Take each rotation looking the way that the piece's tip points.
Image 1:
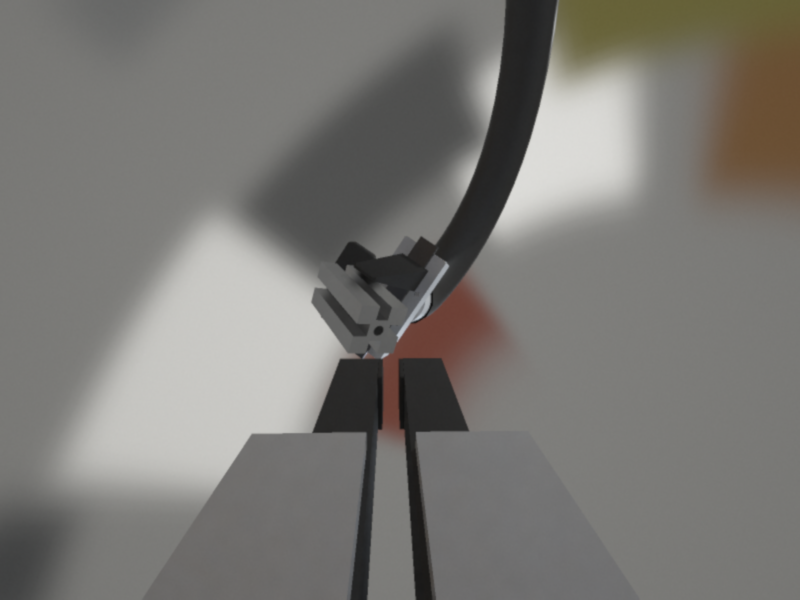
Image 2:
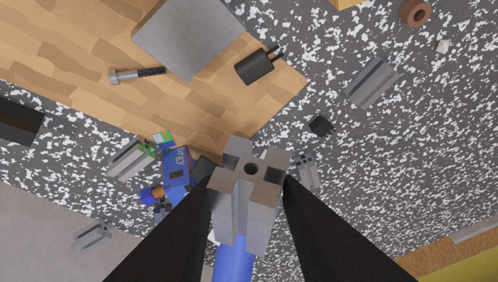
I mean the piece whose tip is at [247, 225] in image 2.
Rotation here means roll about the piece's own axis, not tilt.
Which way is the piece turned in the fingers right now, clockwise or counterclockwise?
Clockwise
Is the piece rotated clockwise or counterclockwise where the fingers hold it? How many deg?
20 degrees clockwise
